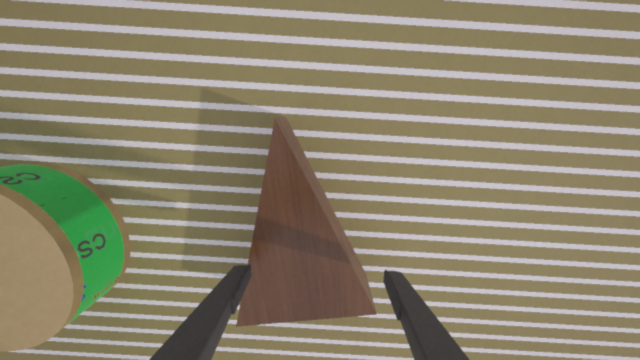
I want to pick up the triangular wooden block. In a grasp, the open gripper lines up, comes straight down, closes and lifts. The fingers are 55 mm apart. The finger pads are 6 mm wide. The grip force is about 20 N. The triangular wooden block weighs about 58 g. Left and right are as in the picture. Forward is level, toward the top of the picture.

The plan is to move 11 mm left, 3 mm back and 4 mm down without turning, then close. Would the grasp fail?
Yes

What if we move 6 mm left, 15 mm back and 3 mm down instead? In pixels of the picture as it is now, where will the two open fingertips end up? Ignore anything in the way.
(241, 295) and (365, 300)

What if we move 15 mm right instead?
(288, 270) and (421, 275)

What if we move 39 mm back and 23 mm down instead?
(267, 309) and (369, 313)
